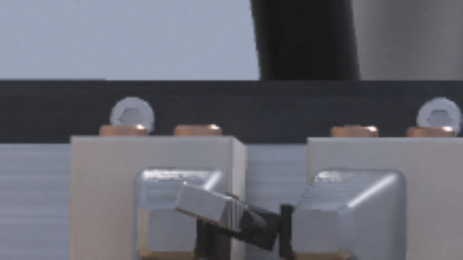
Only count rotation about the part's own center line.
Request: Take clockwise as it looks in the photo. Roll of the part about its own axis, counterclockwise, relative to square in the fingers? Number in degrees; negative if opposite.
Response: -19

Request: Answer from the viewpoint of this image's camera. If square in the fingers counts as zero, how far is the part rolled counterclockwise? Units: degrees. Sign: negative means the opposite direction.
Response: -19

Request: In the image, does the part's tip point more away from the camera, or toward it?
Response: Toward
